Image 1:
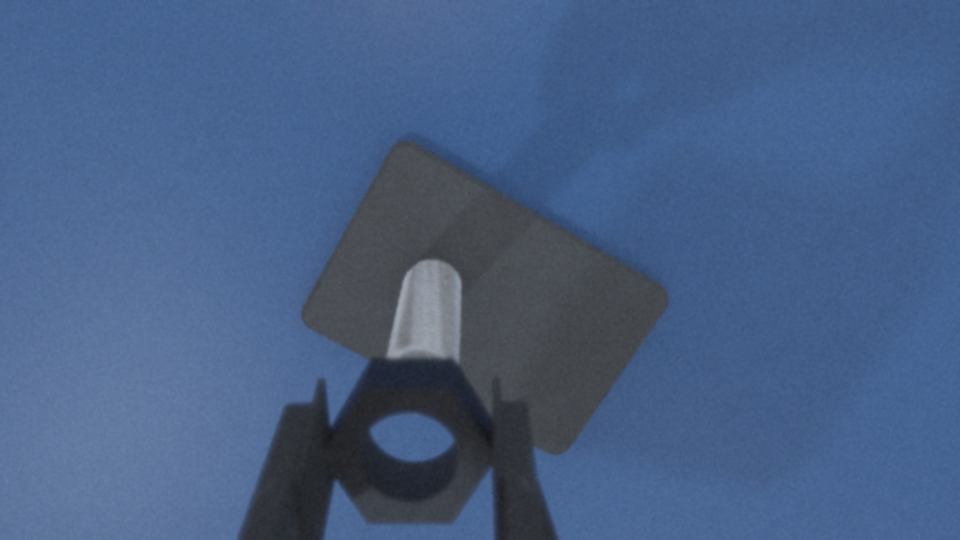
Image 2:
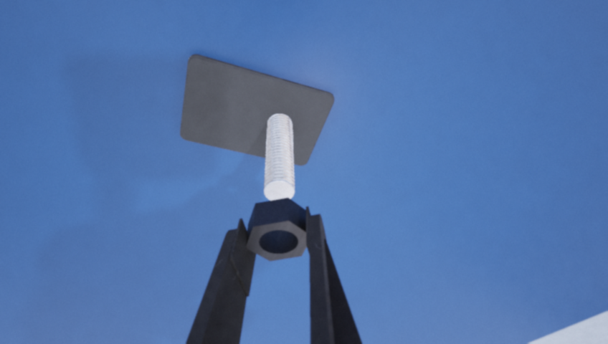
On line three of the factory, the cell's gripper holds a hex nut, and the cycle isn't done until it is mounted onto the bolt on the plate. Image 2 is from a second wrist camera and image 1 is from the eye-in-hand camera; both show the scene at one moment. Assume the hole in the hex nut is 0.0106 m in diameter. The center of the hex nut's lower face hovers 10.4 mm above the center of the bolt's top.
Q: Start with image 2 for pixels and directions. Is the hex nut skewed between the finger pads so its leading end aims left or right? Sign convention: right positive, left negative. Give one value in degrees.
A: 0
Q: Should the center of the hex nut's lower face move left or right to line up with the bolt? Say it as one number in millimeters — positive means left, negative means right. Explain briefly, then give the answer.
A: Leading end at (279, 218), bolt at (279, 192)
Gap along the axis ≈ 10.4 mm
Pushed straight on, it lands at (279, 192)
Its miss has a component of 0.0 px right
Scale that way ≈ 3.23 px/mm
Offset = 0.0 / 3.23 = 0.0 mm
Answer: 0.0
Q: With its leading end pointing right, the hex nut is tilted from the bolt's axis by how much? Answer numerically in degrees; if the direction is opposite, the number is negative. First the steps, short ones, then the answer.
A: Leading end at (279, 218)
10 mm back along its center line: (278, 247)
If it were straight, that would be at (278, 247)
The difference has a component of 0.0 px right
At about 3.79 px/mm, that's 0.0 / 3.79 = 0.0 mm
Its rear end leans asin(0.0 / 10) = 0° that way
Answer: 0
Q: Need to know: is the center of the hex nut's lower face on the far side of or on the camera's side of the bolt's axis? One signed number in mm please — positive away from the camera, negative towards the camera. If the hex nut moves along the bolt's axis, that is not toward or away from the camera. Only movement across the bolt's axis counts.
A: 0.0
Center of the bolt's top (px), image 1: (419, 382)
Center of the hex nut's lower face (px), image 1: (414, 420)
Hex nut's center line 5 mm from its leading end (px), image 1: (411, 442)
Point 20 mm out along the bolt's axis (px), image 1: (408, 464)
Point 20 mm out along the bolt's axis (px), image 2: (278, 245)
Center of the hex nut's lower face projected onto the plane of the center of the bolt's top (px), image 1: (419, 382)
